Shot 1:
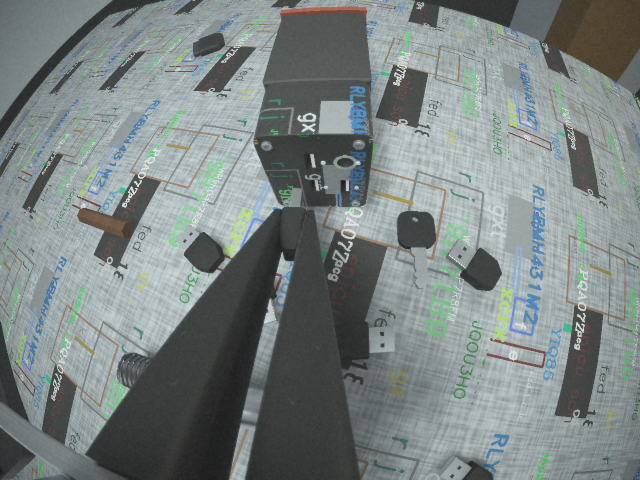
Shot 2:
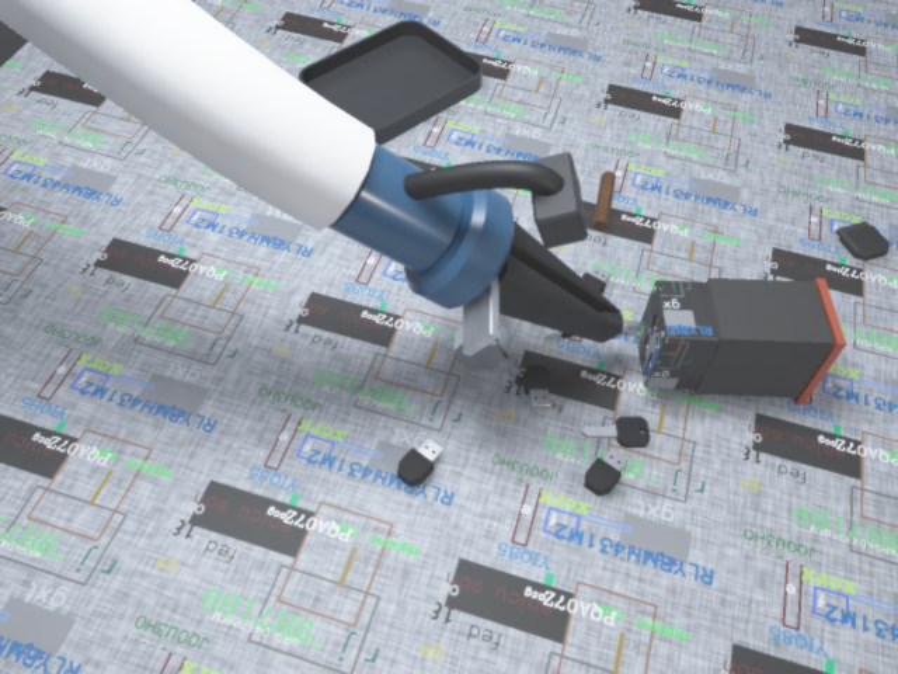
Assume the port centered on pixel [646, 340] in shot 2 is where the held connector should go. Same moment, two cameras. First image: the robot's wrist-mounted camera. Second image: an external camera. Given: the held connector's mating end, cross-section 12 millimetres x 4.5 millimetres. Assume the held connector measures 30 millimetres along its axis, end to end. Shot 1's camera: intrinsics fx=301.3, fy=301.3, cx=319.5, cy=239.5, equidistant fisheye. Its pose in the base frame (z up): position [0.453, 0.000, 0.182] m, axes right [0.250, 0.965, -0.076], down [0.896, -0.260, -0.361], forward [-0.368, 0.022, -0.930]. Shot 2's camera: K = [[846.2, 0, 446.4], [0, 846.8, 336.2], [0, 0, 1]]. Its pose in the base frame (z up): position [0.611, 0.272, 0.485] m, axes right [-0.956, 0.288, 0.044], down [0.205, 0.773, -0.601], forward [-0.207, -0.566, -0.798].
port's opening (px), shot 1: [315, 187]
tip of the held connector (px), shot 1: [298, 196]
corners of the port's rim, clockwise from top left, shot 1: [308, 180], [319, 180], [320, 193], [311, 193]
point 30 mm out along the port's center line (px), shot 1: [310, 247]
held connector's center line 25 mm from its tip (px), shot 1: [292, 244]
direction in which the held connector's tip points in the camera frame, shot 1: [0.06, -0.86, 0.50]
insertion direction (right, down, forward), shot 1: [0.05, -0.93, 0.36]
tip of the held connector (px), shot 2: [636, 329]
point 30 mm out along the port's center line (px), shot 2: [599, 339]
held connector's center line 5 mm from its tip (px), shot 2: [628, 328]
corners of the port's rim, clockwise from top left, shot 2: [648, 332], [649, 338], [645, 349], [644, 343]
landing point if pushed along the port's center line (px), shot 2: [646, 329]
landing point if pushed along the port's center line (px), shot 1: [299, 183]
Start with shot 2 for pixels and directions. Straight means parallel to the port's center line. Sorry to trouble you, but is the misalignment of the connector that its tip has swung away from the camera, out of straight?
Yes
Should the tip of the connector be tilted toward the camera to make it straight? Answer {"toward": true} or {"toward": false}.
{"toward": true}
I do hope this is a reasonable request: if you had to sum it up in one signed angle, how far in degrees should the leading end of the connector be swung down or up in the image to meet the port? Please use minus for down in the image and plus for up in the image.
+6°
